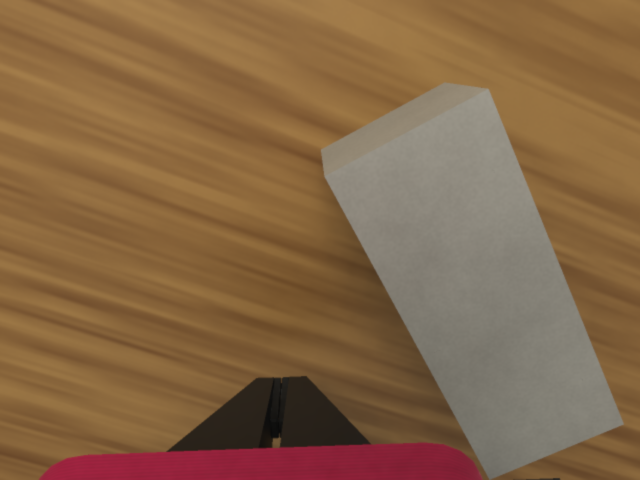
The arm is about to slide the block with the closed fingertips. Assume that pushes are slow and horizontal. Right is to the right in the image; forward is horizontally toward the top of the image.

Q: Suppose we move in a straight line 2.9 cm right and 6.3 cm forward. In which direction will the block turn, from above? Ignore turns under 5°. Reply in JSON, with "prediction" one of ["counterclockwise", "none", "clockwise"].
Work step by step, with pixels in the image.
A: The push goes from (282, 385) to (404, 149).
In the image, it goes mostly up.
The center of mass is at (467, 282). Projected to the push's height, it's at (462, 275).
The push's line passes left of the center of mass.
Pushing up, left of the center of mass, turns it clockwise.
Answer: {"prediction": "clockwise"}

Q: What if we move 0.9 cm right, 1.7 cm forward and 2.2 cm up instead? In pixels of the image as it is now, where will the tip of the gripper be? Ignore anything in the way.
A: (316, 379)
